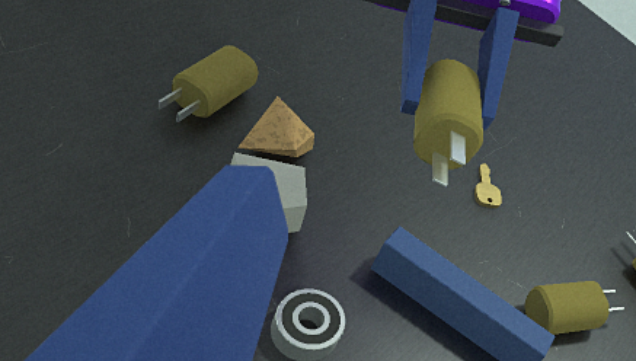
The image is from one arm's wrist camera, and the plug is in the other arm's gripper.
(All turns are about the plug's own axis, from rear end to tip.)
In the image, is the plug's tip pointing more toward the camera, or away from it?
toward
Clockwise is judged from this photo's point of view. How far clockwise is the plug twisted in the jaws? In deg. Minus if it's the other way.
+18
